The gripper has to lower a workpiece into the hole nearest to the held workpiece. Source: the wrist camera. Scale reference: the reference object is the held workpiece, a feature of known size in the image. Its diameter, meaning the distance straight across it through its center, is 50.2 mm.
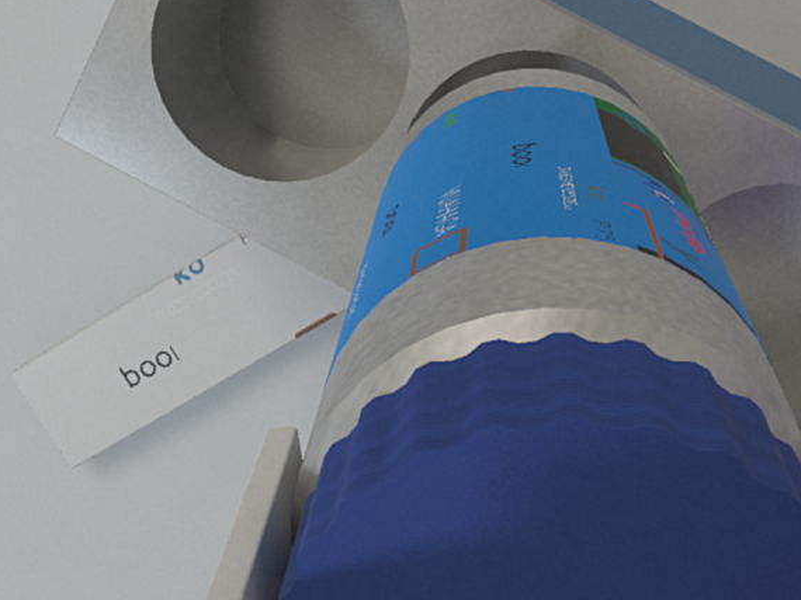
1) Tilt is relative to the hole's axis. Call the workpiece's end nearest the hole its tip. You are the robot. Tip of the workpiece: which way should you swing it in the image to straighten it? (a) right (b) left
a
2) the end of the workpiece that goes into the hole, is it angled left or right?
left
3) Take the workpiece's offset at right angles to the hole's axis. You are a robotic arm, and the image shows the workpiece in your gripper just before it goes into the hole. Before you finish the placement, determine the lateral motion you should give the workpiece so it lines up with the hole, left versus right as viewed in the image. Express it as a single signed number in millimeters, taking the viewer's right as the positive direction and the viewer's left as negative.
-1.4 mm
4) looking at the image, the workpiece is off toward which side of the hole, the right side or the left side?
the right side
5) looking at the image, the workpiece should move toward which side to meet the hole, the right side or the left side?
the left side
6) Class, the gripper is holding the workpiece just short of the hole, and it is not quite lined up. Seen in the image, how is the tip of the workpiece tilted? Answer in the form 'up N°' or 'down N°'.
up 11°
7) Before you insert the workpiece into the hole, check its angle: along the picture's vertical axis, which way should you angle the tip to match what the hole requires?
Down
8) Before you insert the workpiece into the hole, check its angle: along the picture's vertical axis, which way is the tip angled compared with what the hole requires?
Up
